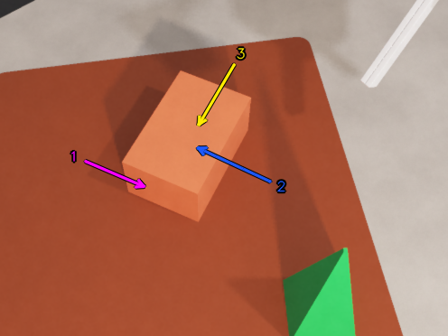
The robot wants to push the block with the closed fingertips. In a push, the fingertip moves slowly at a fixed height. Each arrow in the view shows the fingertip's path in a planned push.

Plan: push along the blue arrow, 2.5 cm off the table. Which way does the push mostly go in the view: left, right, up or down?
left

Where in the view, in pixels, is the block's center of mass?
(189, 144)

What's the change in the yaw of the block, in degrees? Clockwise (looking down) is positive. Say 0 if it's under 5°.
0
